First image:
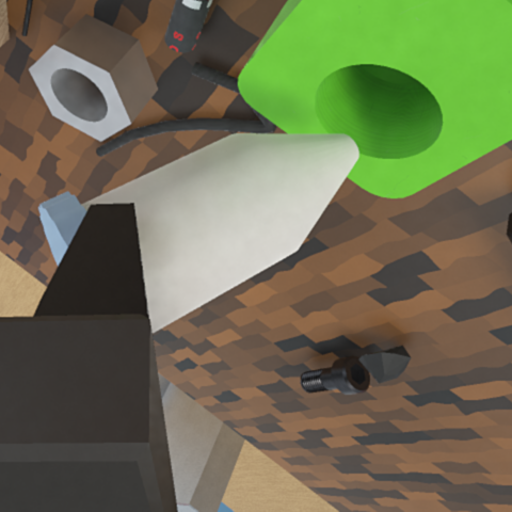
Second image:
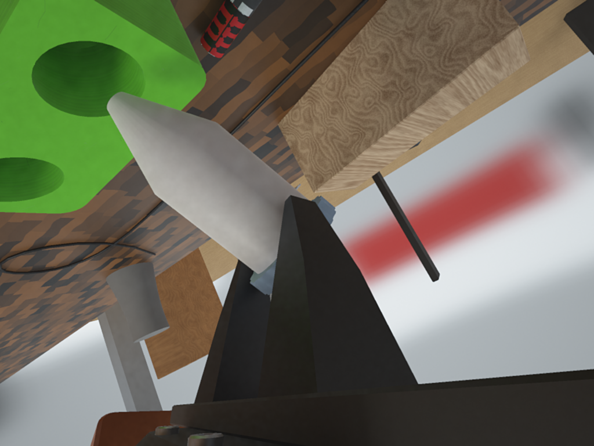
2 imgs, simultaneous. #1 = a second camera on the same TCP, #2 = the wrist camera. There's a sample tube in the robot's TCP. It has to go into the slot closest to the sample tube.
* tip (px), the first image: (347, 147)
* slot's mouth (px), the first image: (375, 114)
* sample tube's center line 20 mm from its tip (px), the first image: (270, 187)
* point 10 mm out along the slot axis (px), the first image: (363, 145)
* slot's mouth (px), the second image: (94, 83)
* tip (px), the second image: (116, 101)
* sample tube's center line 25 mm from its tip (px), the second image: (195, 165)
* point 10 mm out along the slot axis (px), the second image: (105, 113)
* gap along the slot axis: 9 mm
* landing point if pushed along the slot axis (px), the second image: (106, 75)
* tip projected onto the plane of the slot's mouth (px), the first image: (358, 120)
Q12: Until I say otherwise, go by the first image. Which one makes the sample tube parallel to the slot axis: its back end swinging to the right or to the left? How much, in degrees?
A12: right, 32 deg
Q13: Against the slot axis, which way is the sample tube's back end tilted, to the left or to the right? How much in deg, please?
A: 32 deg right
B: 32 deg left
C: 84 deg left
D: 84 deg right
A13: B
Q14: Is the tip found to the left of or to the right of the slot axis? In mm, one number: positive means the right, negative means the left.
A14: -3
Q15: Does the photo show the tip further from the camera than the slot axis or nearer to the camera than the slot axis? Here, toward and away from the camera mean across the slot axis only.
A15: further
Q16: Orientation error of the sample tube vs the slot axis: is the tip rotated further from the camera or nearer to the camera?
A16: nearer
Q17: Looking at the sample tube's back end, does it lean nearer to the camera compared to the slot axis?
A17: no
